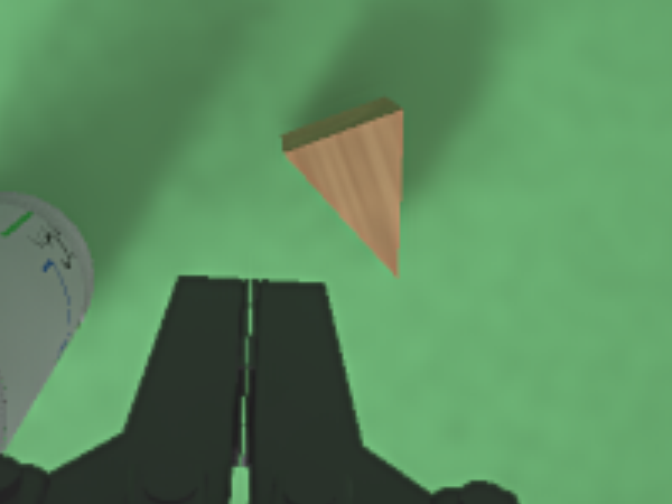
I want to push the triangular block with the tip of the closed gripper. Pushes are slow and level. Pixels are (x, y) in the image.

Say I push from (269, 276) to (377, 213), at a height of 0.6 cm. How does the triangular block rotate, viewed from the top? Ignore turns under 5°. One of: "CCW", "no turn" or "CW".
CCW
